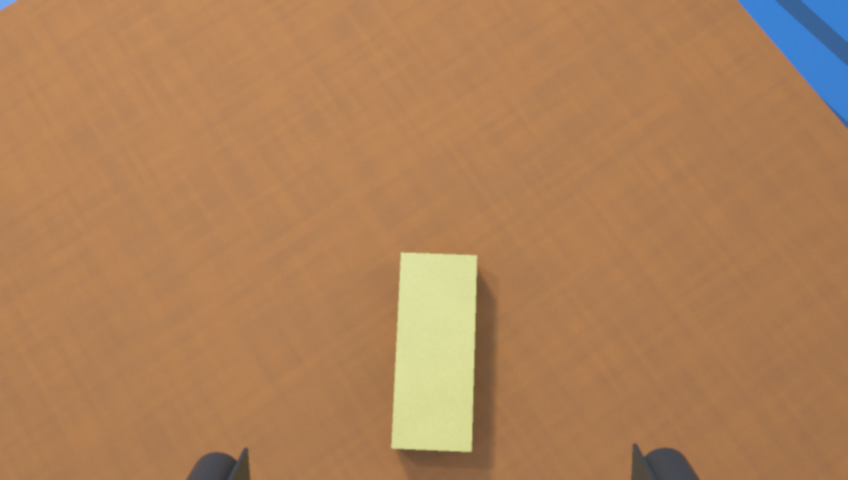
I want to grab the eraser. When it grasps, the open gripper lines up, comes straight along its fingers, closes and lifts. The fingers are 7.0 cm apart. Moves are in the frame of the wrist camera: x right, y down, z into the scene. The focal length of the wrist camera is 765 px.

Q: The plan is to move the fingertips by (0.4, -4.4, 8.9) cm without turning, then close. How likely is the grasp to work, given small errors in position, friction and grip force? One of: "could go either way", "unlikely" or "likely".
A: unlikely

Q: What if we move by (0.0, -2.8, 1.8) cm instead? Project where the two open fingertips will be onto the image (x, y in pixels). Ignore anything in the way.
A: (269, 312) and (607, 308)

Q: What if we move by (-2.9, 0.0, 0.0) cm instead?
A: (91, 472) and (471, 468)
